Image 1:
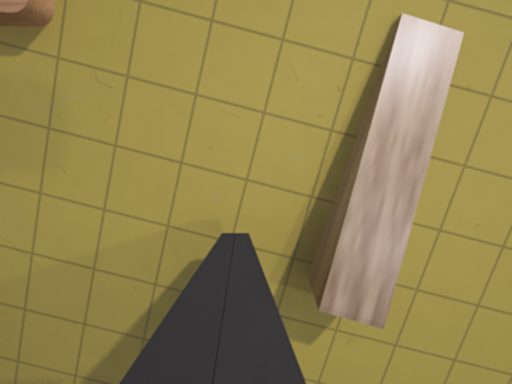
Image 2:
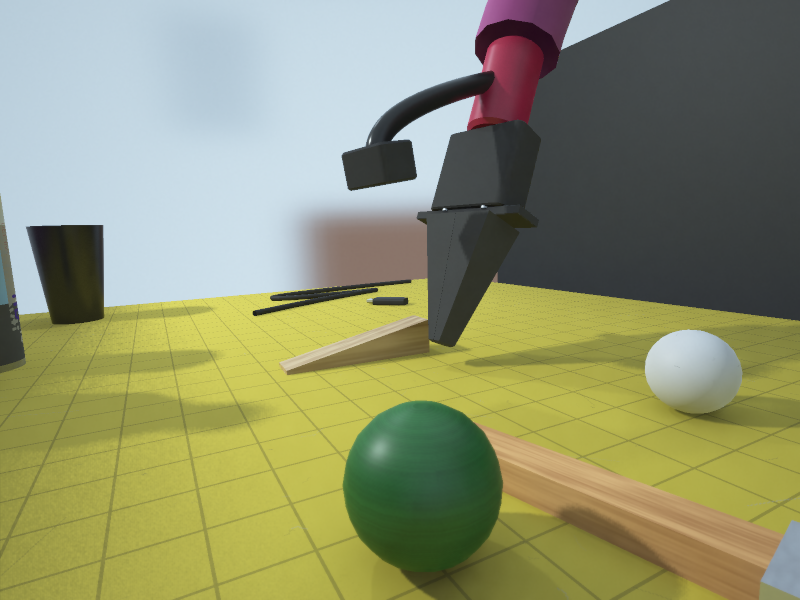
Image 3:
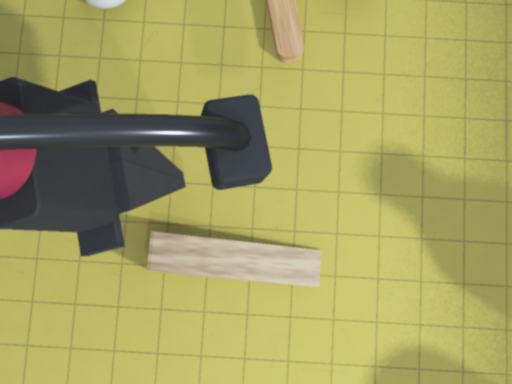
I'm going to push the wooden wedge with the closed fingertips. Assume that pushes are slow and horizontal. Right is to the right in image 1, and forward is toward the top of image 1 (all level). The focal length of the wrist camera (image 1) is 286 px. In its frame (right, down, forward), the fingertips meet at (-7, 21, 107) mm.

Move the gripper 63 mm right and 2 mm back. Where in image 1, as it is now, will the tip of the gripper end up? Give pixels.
(405, 255)

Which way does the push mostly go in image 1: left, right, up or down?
right

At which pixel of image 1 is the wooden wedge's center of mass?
(373, 203)

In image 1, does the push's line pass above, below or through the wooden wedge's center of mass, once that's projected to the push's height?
Below it

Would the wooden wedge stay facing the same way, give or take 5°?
No.

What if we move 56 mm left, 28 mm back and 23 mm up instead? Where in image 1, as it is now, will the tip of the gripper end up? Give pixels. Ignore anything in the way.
(56, 357)

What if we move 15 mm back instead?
(237, 285)

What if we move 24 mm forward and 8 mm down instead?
(238, 182)
